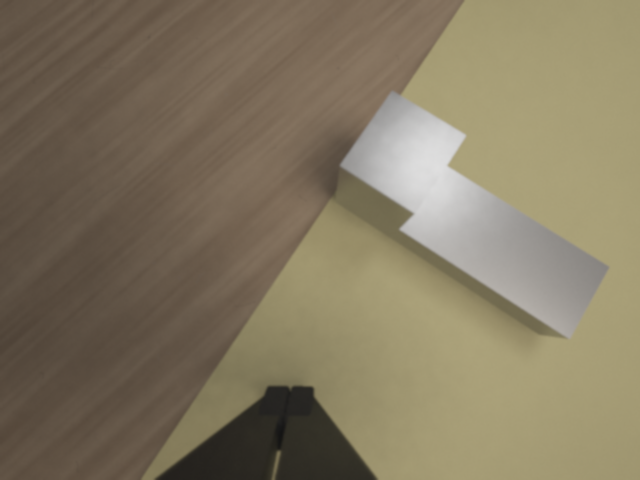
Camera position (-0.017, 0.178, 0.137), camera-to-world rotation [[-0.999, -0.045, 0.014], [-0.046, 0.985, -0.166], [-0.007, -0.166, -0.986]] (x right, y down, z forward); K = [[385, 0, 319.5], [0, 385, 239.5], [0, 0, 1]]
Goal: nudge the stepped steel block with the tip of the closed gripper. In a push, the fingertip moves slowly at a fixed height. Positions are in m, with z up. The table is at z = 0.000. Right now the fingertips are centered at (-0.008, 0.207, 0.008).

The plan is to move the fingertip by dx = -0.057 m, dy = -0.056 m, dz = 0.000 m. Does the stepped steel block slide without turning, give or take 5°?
No
